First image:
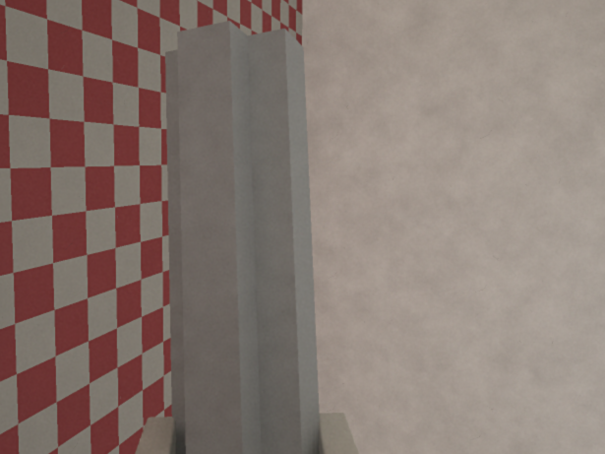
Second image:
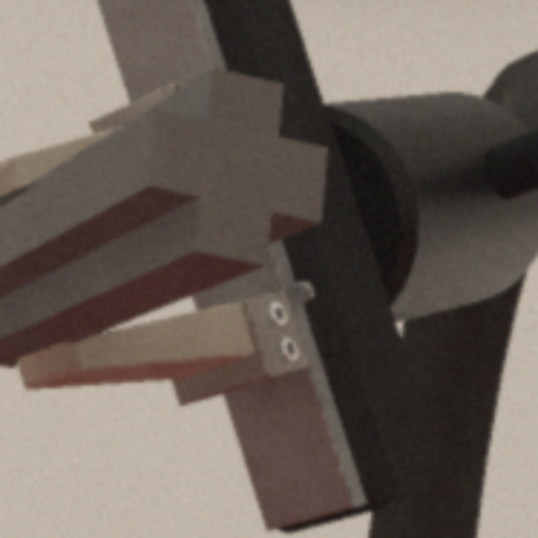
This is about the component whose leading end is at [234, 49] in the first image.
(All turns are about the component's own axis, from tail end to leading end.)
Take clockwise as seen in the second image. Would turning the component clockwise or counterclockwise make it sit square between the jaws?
counterclockwise
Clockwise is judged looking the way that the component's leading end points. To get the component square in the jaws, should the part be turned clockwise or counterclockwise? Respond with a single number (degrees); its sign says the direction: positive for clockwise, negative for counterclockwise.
+25
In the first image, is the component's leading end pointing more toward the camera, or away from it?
away
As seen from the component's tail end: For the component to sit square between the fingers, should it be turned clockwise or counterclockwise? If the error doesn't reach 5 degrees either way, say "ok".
clockwise
